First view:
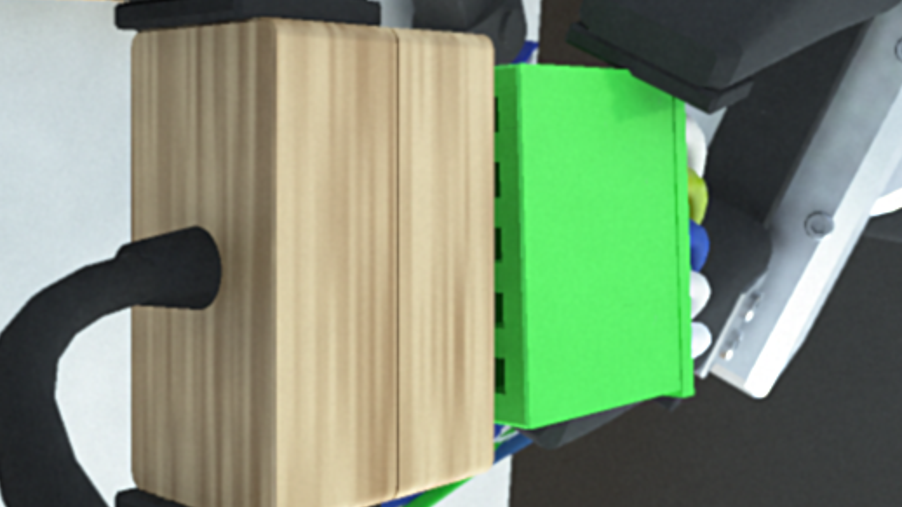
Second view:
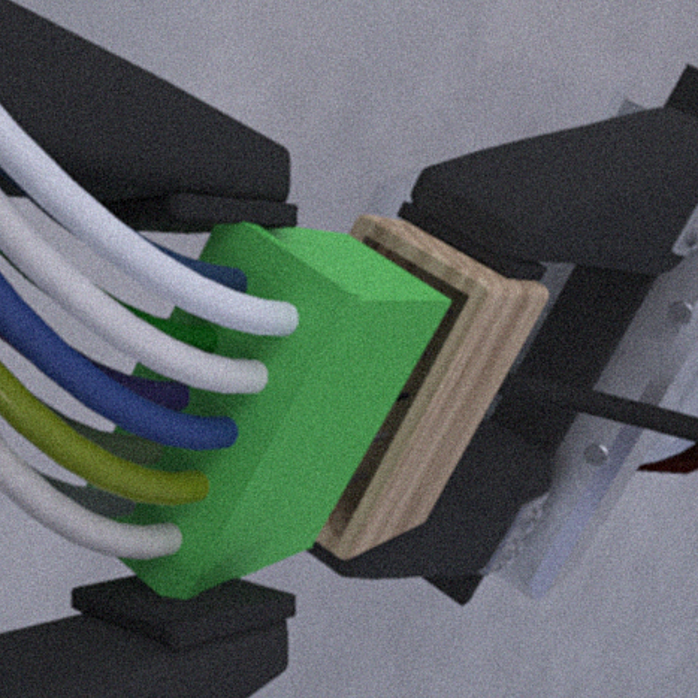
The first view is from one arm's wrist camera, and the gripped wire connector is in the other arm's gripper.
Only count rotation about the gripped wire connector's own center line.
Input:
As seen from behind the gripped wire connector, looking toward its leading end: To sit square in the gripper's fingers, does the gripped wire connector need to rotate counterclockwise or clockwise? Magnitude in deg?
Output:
counterclockwise, 31°
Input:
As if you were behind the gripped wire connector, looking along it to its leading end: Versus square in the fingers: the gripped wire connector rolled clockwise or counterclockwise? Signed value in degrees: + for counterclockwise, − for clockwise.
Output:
-31
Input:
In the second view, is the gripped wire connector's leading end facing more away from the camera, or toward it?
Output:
away
